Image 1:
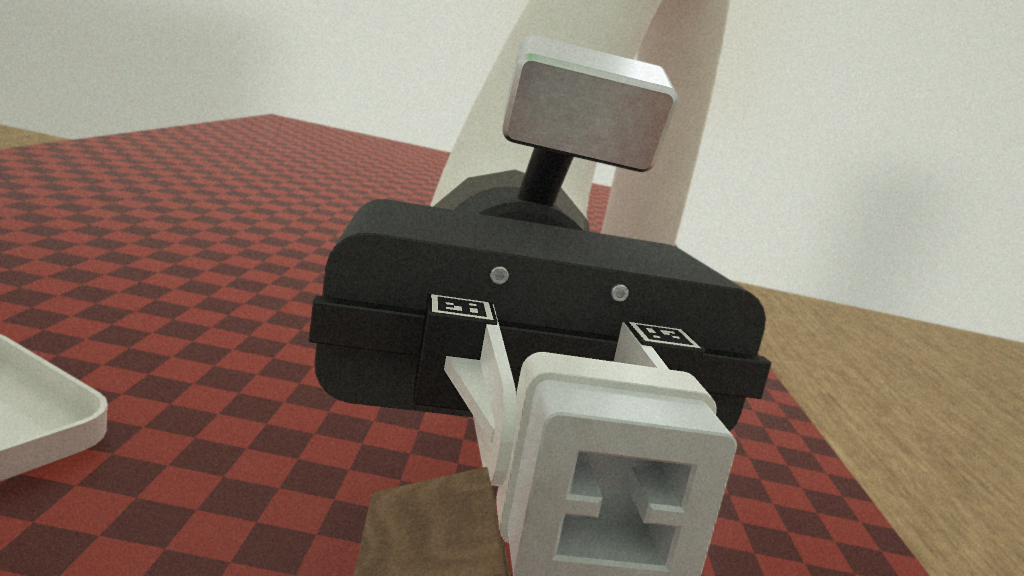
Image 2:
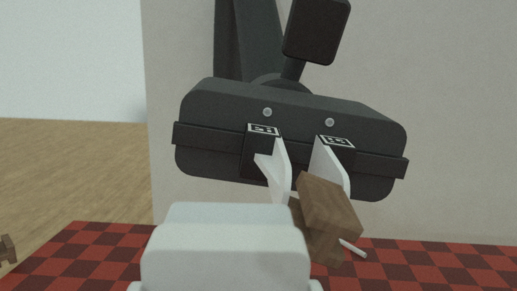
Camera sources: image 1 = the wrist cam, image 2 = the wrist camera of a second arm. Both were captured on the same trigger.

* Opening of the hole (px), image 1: (624, 512)
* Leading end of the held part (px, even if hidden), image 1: (442, 528)
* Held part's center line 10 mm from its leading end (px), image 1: (442, 565)
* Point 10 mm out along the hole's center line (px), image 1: (639, 549)
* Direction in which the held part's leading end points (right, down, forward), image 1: [-0.10, -0.18, 0.98]
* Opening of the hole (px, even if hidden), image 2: (229, 253)
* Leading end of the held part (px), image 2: (327, 244)
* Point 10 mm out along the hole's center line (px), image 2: (230, 234)
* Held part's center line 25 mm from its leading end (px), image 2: (313, 201)
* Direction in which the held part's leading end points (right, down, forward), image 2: [0.04, 0.39, -0.92]
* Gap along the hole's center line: 7.5 mm
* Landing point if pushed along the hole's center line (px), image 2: (333, 259)
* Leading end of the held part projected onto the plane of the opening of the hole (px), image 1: (443, 500)
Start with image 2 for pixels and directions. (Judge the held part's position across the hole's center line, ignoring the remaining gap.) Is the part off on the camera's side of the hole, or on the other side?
the other side
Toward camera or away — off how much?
7.6 mm away from the camera.
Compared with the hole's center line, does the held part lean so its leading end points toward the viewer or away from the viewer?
Away
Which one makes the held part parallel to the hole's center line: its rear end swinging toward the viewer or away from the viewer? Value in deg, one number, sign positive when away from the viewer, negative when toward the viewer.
5
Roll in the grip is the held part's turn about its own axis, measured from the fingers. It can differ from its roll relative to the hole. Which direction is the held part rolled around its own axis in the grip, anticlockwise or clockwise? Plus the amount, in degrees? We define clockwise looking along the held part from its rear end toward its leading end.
Anticlockwise, 14 degrees
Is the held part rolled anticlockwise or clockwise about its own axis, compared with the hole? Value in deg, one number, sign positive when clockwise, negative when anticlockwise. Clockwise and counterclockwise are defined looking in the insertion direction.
-21
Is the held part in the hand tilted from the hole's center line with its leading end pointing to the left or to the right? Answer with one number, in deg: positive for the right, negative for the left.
-1
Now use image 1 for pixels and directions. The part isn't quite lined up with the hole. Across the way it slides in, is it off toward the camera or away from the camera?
toward
